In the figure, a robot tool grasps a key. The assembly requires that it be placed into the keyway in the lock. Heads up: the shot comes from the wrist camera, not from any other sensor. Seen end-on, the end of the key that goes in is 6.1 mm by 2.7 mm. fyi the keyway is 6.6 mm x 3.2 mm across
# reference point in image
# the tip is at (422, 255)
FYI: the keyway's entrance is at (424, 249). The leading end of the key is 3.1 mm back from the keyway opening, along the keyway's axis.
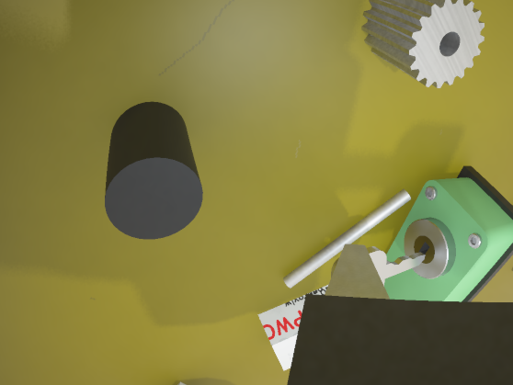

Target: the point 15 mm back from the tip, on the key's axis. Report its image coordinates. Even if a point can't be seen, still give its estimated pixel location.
(395, 265)
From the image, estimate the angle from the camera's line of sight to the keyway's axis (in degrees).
45.2°
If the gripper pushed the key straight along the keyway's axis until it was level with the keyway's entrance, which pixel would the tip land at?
(427, 253)
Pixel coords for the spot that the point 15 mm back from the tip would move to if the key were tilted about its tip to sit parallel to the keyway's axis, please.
(395, 263)
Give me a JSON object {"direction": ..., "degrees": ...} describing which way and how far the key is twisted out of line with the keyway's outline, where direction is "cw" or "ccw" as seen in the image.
{"direction": "ccw", "degrees": 23.5}
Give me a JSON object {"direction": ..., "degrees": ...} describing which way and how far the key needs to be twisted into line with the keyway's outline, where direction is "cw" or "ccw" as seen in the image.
{"direction": "cw", "degrees": 23.5}
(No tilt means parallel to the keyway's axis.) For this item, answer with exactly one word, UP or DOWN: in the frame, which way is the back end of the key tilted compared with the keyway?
DOWN
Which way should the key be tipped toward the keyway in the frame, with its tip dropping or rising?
dropping
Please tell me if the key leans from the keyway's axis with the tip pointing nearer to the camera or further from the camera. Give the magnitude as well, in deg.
nearer, 1.3°
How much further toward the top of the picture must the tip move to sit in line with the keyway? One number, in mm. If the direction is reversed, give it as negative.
2.1
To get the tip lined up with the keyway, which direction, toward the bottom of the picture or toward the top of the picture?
up
